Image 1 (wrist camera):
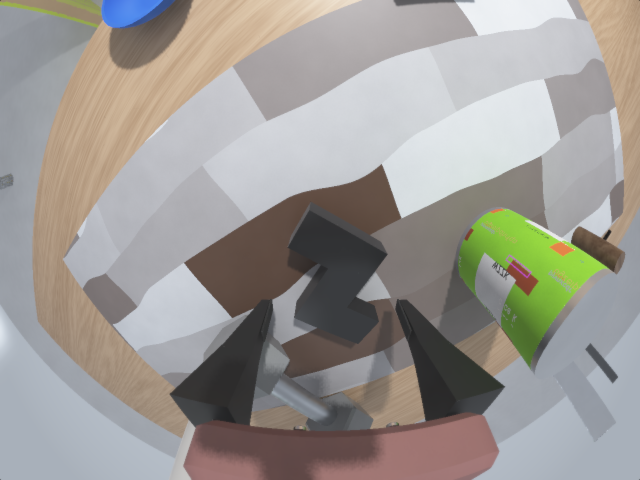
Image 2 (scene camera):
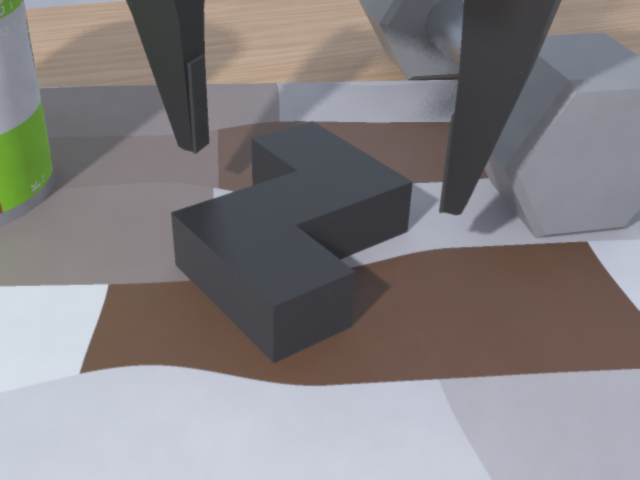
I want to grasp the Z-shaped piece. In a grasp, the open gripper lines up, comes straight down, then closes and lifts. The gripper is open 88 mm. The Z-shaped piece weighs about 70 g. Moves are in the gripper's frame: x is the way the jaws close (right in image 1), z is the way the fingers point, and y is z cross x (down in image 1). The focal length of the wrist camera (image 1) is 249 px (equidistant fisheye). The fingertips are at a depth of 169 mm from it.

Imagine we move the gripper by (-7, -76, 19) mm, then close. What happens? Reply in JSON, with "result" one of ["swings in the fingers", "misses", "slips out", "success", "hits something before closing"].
{"result": "misses"}
